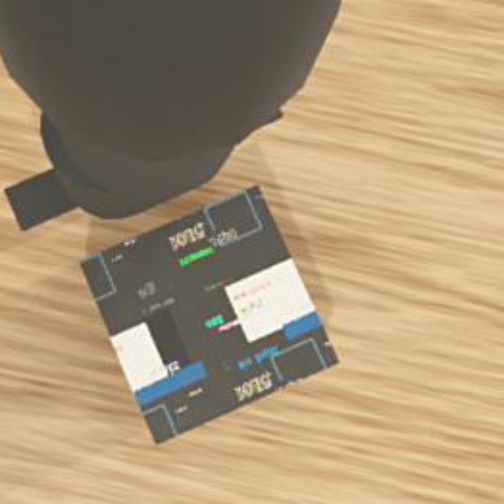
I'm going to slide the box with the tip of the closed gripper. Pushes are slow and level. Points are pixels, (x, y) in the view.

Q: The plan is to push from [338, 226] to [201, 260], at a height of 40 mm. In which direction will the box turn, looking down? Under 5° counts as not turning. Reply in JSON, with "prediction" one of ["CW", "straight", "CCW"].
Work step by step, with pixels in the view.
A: In the view, it goes mostly left.
The center of mass is at [202, 311].
The push's line passes above the center of mass.
Pushing left, above the center of mass, turns it counterclockwise.
Answer: {"prediction": "CCW"}
